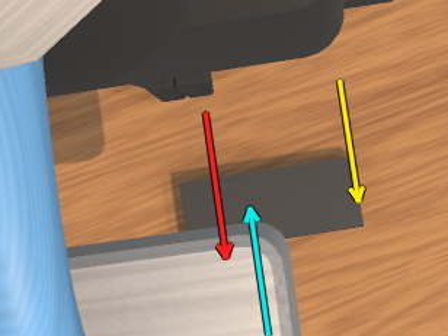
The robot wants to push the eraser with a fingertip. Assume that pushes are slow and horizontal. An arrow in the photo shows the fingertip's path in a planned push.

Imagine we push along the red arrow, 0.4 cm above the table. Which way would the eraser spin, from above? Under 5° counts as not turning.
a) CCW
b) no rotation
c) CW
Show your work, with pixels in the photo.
The push goes from (205, 113) to (226, 257).
In the photo, it goes mostly down.
The center of mass is at (272, 205).
The push's line passes left of the center of mass.
Pushing down, left of the center of mass, turns it counterclockwise.
Answer: a
